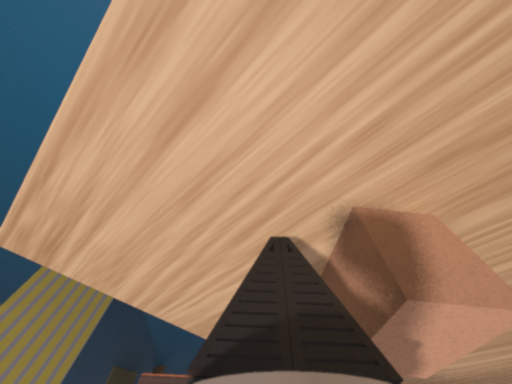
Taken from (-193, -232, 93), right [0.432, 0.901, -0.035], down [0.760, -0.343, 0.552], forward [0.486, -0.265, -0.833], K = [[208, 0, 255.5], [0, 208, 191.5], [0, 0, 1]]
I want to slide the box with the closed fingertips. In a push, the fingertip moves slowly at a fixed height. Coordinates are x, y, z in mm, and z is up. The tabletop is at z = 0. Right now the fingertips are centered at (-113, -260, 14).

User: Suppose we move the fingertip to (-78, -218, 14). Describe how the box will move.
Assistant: It slides, and turns clockwise by about 25° (seen from above).

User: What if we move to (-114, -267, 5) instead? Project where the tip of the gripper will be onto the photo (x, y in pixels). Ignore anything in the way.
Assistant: (266, 232)
